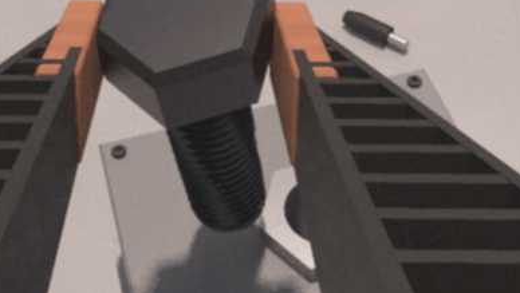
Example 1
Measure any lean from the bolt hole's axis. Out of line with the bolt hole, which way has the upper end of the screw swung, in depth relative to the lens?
Toward the lens
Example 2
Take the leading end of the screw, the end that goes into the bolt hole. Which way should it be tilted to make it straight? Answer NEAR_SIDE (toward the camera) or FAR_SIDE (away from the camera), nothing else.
NEAR_SIDE
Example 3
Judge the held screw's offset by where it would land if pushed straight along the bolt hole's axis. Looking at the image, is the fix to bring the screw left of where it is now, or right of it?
The fix is to bring it right.
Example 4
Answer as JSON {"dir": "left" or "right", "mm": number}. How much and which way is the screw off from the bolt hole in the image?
{"dir": "left", "mm": 25}
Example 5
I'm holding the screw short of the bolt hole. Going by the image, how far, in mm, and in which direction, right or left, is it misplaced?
25 mm, left
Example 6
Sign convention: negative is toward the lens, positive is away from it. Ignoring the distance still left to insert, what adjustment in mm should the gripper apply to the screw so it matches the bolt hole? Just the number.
4
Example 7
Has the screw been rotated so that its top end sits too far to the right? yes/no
no
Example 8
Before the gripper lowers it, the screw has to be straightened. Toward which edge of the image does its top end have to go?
Right
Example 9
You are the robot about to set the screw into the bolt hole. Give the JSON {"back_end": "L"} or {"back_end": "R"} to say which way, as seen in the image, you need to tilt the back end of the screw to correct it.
{"back_end": "R"}
